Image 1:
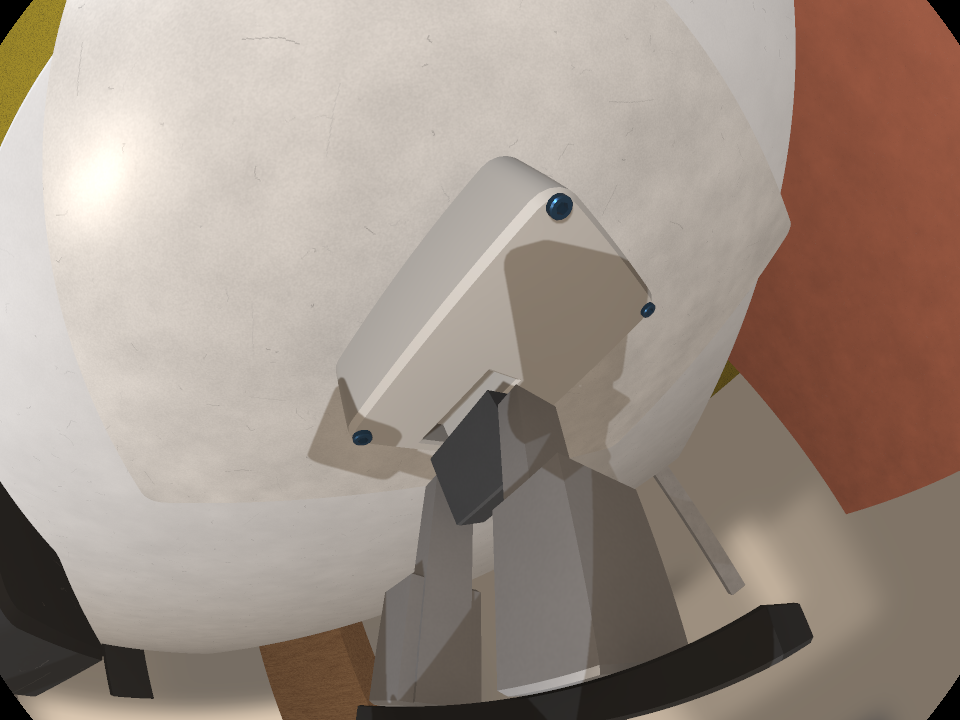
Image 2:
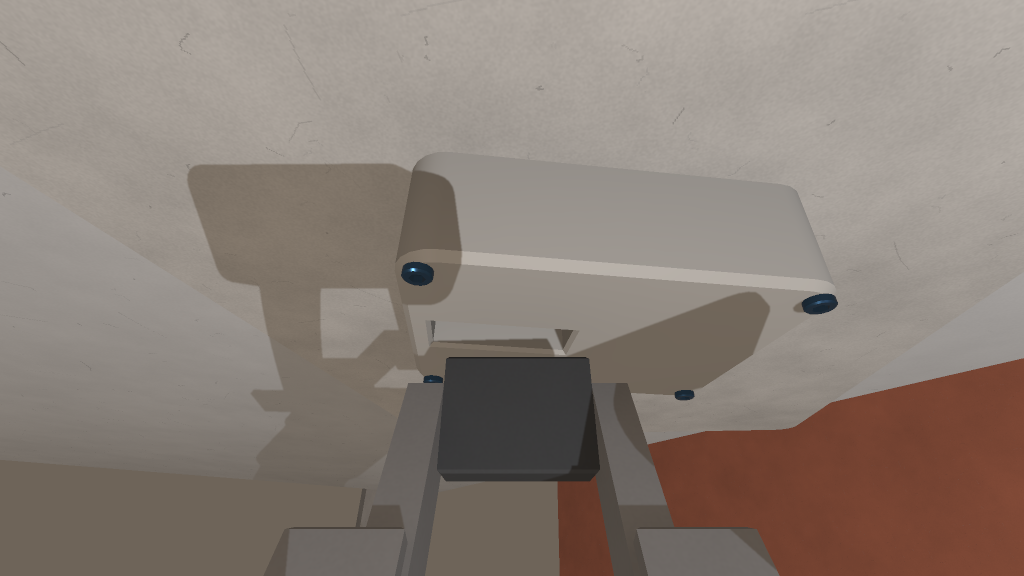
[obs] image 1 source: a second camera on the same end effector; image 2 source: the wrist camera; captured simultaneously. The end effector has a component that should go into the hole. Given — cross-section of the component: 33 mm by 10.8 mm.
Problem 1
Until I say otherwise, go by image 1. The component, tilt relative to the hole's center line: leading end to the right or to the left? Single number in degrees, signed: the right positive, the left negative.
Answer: 0

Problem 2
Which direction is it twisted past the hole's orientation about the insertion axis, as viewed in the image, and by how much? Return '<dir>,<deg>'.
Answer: counterclockwise,6

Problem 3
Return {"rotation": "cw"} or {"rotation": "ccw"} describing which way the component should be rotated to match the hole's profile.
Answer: {"rotation": "cw"}

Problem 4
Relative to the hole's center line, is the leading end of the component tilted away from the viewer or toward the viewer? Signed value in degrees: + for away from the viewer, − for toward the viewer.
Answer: +2

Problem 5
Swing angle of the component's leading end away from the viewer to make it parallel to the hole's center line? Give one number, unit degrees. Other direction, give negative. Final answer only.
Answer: -2

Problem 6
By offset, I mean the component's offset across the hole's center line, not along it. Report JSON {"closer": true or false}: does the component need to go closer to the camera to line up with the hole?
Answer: {"closer": false}

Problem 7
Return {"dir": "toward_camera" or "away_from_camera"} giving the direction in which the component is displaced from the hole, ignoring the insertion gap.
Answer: {"dir": "toward_camera"}
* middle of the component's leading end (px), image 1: [469, 427]
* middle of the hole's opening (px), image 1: [468, 412]
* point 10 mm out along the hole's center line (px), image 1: [480, 435]
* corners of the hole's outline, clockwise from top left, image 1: [489, 371], [517, 381], [452, 444], [422, 441]
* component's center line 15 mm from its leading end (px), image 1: [488, 467]
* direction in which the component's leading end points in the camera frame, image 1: [-0.39, -0.67, 0.64]
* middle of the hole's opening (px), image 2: [500, 338]
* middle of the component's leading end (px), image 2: [517, 365]
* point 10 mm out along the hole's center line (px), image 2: [499, 374]
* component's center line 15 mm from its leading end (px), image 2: [517, 427]
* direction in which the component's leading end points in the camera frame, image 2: [0.00, -0.85, 0.53]
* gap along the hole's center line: 1.05 cm
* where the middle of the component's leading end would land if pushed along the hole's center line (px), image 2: [518, 325]
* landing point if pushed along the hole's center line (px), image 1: [457, 401]

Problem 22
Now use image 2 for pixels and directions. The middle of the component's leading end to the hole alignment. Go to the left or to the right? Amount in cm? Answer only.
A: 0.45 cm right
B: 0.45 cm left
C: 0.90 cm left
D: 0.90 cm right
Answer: B

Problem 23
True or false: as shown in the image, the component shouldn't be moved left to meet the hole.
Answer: False
